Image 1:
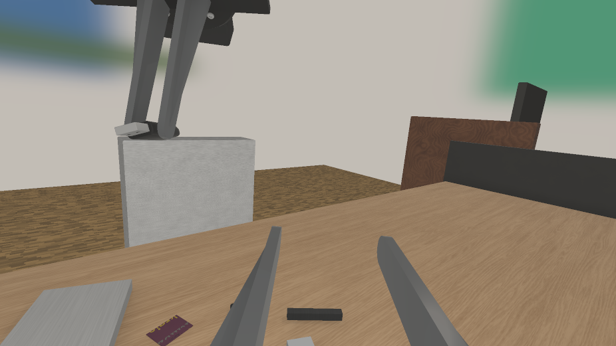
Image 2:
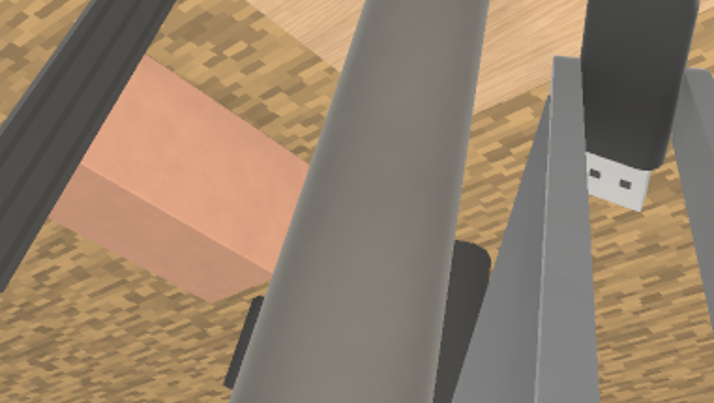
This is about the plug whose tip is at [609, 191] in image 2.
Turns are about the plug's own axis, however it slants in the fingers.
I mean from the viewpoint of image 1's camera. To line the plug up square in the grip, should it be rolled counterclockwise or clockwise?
clockwise

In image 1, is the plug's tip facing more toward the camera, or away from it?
toward
